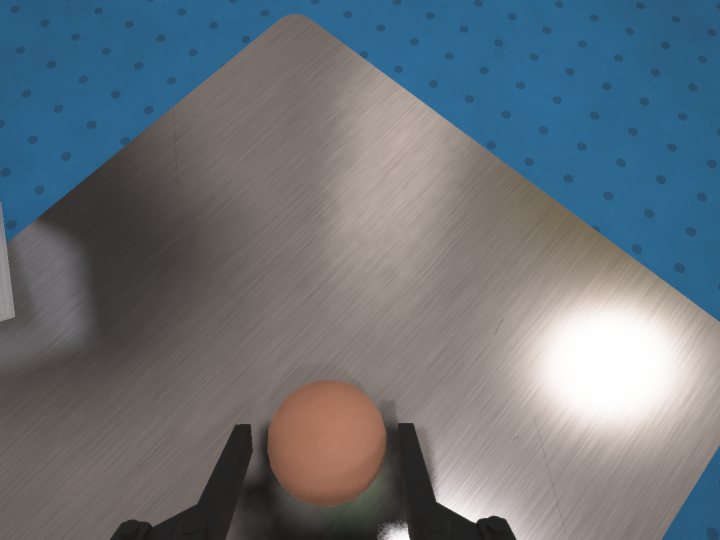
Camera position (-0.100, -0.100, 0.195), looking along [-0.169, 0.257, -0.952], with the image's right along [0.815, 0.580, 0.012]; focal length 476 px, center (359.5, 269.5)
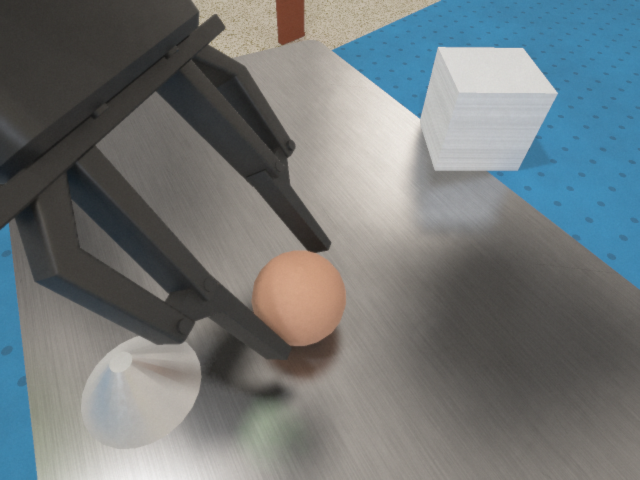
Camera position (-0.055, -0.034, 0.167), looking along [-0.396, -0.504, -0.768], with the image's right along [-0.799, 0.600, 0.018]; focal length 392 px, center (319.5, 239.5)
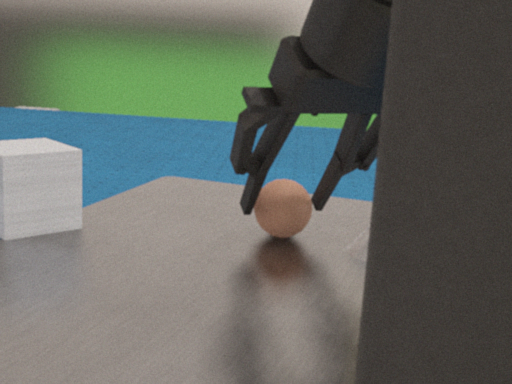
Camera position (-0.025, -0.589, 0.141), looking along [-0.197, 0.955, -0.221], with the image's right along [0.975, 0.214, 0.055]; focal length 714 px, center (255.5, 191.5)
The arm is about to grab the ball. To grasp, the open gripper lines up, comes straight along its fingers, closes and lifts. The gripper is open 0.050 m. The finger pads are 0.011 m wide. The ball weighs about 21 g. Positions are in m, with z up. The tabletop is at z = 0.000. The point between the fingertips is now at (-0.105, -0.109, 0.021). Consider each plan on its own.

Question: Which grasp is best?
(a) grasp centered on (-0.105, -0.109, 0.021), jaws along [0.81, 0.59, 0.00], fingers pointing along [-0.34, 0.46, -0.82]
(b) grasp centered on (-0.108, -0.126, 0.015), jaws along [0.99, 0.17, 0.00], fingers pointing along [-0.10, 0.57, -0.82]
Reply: (a)

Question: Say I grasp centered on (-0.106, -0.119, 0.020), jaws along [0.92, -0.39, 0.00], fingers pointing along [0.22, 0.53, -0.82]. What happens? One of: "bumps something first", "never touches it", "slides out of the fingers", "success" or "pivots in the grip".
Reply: success

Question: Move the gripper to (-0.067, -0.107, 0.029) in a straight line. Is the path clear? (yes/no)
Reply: no

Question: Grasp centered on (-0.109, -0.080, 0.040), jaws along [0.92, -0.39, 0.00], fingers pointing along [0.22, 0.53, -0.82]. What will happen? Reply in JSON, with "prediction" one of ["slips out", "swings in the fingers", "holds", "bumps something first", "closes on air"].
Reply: {"prediction": "closes on air"}

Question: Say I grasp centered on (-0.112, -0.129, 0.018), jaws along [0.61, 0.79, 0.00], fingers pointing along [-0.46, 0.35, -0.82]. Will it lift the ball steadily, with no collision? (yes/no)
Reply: no

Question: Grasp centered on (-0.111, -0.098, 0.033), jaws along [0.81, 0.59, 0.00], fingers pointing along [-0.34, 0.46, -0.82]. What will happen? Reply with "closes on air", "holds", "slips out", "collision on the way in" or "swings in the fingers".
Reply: slips out

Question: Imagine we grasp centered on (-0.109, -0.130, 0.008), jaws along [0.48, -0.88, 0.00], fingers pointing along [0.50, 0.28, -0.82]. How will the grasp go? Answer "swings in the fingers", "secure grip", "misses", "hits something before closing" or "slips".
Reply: hits something before closing

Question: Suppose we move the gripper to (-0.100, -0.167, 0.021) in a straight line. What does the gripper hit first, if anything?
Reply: The ball

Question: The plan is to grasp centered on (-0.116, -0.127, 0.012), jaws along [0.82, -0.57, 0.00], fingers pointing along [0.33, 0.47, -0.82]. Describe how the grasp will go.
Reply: A finger catches its edge, and pushes it aside.

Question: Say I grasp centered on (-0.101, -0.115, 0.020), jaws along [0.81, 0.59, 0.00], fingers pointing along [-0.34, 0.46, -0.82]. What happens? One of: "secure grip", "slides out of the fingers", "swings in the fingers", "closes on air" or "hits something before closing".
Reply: secure grip
